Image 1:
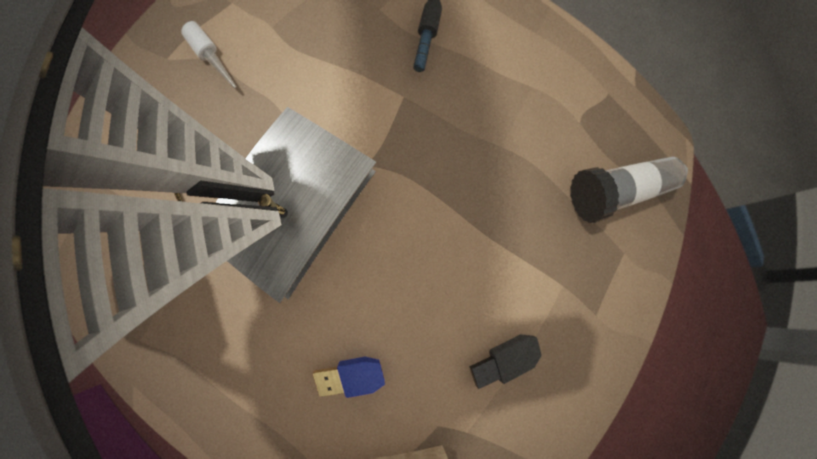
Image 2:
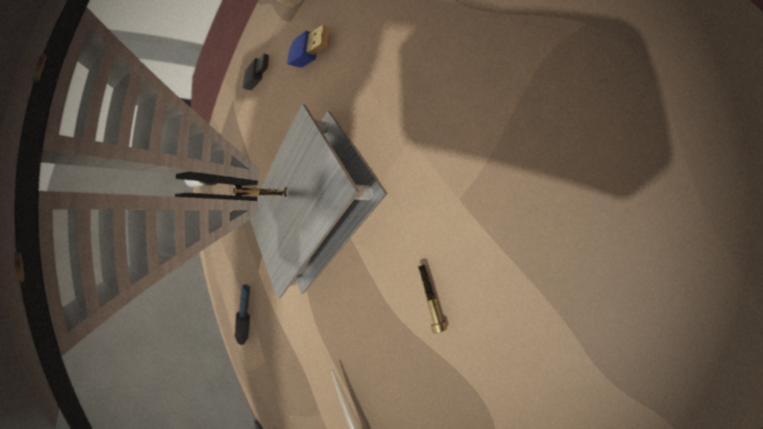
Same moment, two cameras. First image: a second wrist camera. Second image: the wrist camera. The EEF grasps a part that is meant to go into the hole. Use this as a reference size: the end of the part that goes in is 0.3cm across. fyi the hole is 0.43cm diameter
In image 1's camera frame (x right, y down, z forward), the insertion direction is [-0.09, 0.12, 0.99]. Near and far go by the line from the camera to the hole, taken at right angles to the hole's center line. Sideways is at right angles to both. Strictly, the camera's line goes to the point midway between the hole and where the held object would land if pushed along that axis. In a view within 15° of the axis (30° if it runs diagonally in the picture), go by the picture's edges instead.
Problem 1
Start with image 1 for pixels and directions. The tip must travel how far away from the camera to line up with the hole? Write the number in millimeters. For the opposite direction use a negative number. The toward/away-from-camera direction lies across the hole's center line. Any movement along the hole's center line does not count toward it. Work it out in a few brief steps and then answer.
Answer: Image 1: tip at (281, 211), hole at (282, 212)
Image 2: tip at (281, 192), hole at (285, 191)
Let g be the gap along the axis, d the offset away from image 1's camera, and s the offset downward in image 1
s ≈ -0.4 mm
In image 1 it looks 0.9 mm out along the axis: 0.34 g + 0.94 d = 0.9
In image 2 it looks 1.6 mm out along the axis: 0.88 g - 0.37 d - 0.3 s = 1.6
Solving: g = 1.8 mm, d = 0.3 mm
So: -0.3
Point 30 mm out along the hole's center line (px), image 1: (256, 197)
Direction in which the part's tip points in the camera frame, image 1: [-0.09, 0.12, 0.99]
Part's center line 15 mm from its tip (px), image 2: (248, 191)
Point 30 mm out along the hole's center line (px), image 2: (216, 189)
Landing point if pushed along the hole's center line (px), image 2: (285, 193)
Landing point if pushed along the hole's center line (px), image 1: (282, 211)
